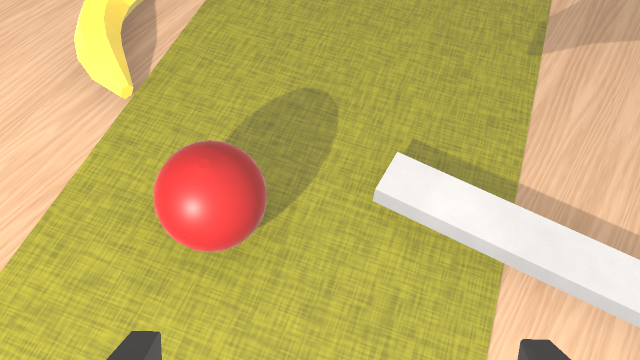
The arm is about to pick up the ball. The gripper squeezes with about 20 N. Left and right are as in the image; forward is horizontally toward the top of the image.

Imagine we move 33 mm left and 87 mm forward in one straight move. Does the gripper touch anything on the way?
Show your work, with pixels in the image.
Path of the gripper's tip: (341, 356) to (228, 71)
Height above the table: 156 mm to 156 mm
Nothing is in the way.
Answer: No.

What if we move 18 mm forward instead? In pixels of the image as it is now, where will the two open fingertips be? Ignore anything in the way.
(173, 276) and (502, 284)
